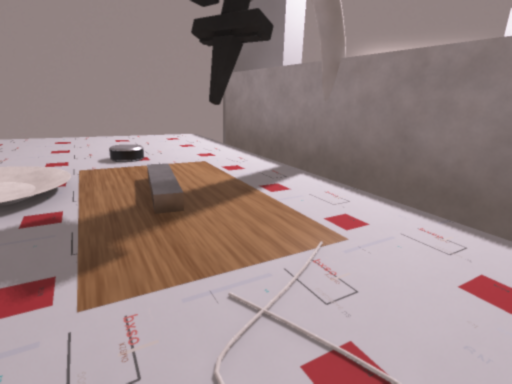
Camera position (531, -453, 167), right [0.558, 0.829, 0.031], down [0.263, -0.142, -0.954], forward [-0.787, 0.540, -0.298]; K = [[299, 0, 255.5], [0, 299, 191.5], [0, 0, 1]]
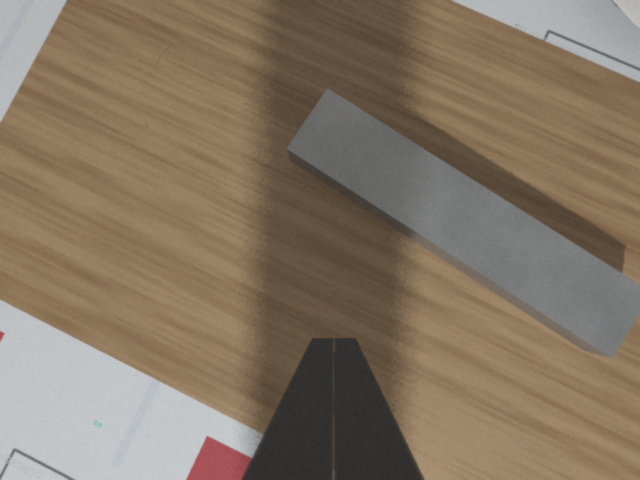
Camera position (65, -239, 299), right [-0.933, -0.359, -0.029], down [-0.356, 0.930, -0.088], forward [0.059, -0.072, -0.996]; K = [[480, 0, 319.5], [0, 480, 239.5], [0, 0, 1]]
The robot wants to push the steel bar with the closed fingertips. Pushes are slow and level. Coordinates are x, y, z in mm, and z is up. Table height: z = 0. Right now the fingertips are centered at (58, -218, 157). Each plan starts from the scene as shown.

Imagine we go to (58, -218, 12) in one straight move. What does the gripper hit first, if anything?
Nothing

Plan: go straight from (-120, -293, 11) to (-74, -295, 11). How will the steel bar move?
It slides along with almost no turn.

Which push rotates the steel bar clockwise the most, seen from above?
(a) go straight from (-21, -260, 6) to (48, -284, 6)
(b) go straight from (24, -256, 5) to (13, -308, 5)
(b)

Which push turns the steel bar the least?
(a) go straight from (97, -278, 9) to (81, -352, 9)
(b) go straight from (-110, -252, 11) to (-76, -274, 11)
(b)

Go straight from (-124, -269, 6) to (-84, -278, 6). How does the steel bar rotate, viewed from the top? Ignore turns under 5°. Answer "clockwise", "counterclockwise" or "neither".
neither

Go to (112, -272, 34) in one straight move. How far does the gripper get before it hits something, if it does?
All the way

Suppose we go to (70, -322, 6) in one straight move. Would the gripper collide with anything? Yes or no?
Yes

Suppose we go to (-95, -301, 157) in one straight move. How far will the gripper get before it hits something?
All the way
